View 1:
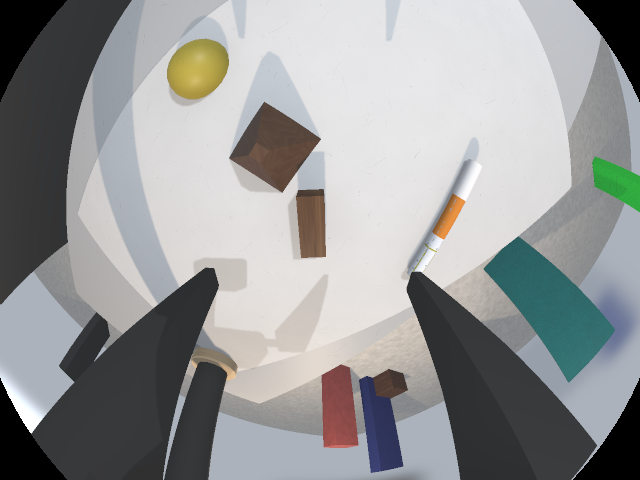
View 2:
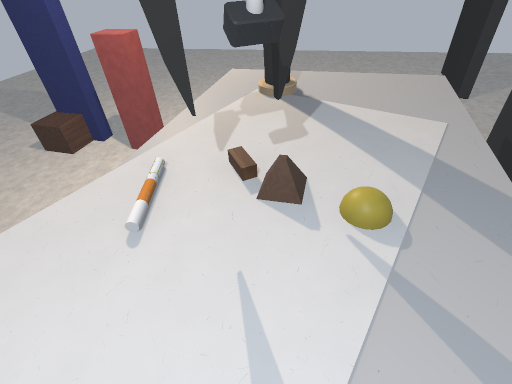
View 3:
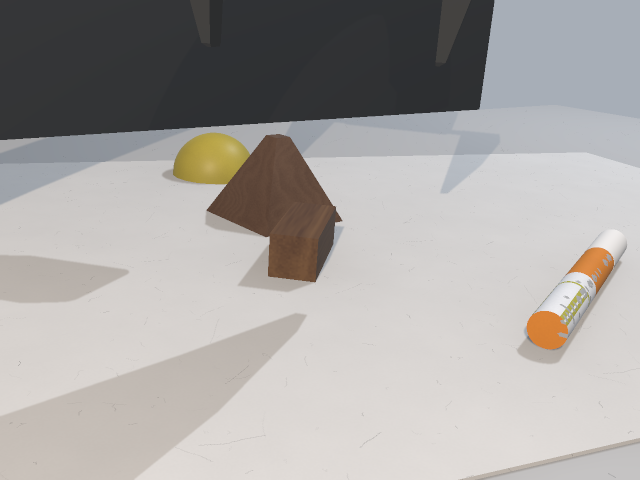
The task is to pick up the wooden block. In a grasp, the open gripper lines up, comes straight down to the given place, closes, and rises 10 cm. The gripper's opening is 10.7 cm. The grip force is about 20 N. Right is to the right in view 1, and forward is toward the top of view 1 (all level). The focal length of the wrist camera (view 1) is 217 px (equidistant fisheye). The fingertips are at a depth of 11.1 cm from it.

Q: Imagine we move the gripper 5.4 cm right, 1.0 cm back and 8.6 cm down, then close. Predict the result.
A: A finger hits the wooden block on the way in.

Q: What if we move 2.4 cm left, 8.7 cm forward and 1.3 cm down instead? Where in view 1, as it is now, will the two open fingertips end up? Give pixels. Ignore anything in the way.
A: [163, 120] and [376, 107]
